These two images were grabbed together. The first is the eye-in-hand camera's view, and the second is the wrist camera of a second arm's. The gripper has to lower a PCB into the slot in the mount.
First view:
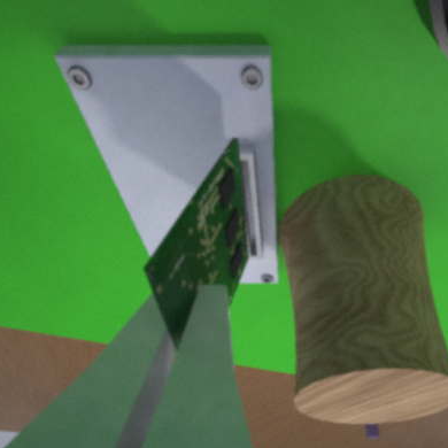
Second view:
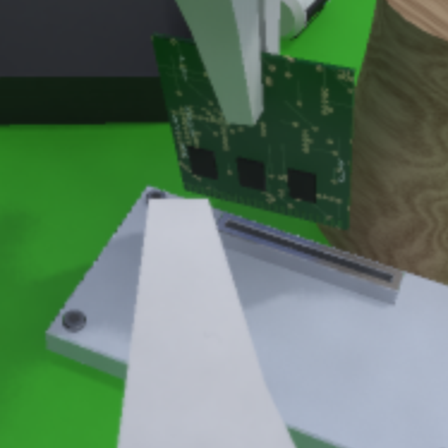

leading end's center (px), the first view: (242, 205)
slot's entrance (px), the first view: (249, 215)
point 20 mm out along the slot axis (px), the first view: (245, 252)
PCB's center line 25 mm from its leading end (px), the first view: (219, 252)
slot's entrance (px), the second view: (307, 249)
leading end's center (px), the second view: (264, 208)
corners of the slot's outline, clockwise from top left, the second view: (228, 219), (393, 274), (391, 281), (225, 225)
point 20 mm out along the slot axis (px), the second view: (318, 199)
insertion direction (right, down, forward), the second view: [-0.08, 0.73, 0.67]
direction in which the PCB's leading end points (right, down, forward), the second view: [0.10, 0.64, 0.76]
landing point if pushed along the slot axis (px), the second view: (260, 234)
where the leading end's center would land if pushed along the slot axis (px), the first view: (244, 185)

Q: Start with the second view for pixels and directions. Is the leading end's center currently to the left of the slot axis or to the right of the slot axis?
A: left

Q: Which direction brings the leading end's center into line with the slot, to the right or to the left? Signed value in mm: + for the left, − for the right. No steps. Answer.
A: -14.1

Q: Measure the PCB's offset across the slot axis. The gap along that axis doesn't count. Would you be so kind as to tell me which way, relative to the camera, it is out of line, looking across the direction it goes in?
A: Away from the camera

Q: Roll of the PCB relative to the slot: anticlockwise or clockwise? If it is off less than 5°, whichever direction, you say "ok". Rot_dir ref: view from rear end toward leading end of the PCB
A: ok

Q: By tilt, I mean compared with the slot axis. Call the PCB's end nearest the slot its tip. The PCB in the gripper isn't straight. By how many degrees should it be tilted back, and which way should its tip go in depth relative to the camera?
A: 9.2°, tip toward the camera

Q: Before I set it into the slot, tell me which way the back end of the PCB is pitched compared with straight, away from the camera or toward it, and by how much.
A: Toward the camera by 9.2°

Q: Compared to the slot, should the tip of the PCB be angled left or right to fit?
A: Left.

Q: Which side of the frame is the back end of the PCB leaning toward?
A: Left
